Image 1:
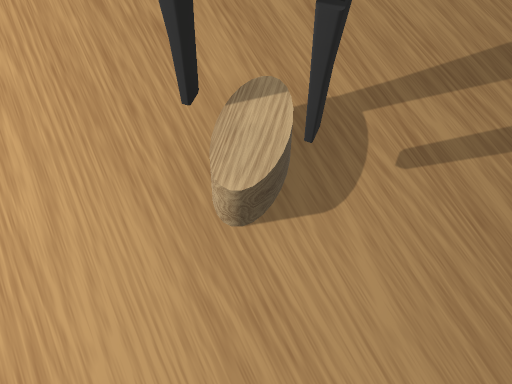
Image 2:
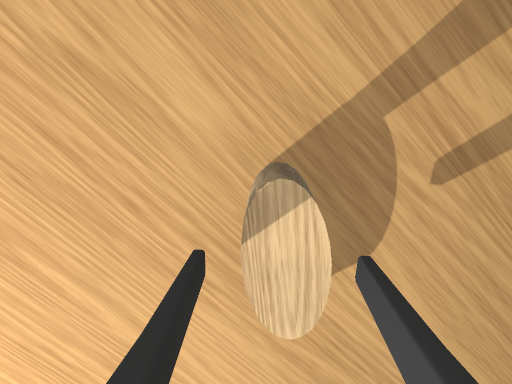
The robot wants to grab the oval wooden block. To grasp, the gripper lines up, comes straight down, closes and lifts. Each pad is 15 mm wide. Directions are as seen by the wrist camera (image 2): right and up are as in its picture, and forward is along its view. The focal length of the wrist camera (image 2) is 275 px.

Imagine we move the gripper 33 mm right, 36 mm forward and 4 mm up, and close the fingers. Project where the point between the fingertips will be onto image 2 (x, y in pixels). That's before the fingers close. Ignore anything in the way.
(329, 241)

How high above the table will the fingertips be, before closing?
5 mm

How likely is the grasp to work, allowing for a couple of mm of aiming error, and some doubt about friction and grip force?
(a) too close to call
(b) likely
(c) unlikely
c

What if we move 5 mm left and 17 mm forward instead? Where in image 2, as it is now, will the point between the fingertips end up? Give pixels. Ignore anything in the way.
(269, 256)

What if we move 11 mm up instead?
(280, 242)

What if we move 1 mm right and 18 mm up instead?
(282, 226)

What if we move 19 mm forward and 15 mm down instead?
(277, 282)
